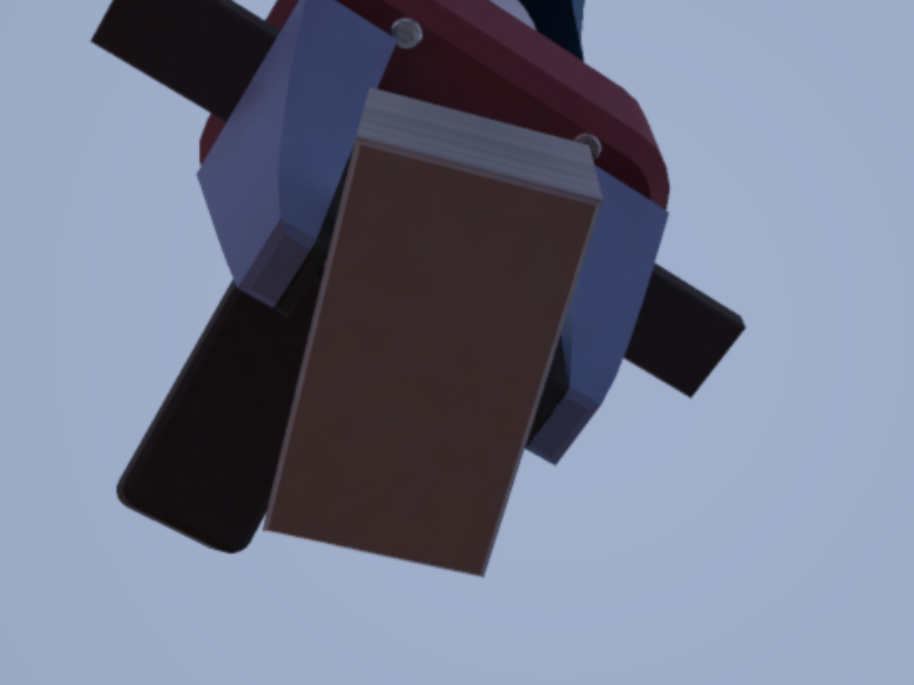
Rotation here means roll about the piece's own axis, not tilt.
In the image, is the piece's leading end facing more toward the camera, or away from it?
toward

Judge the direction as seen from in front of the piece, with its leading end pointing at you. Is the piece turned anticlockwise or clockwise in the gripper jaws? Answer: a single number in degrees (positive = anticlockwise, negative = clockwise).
18

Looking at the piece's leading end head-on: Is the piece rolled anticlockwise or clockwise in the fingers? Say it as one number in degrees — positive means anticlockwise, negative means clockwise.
18

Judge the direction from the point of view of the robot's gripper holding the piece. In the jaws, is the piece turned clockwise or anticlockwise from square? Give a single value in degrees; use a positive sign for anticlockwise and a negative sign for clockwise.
-18
